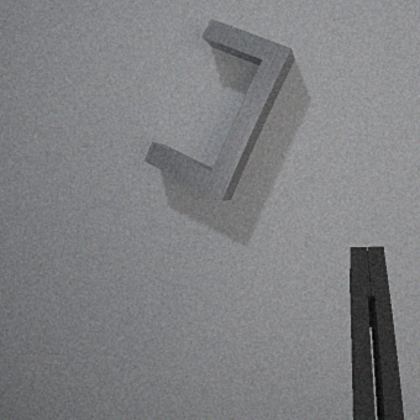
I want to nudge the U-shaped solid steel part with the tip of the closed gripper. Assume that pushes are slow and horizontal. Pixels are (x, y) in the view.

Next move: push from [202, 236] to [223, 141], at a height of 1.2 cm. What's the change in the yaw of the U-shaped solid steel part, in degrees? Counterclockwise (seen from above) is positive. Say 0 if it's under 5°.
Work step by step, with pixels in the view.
In the view, it goes mostly up.
The center of mass is at [230, 113].
The push's line passes through the center of mass.
Pushing up, through the center of mass, slides it with almost no turn.
Answer: 0
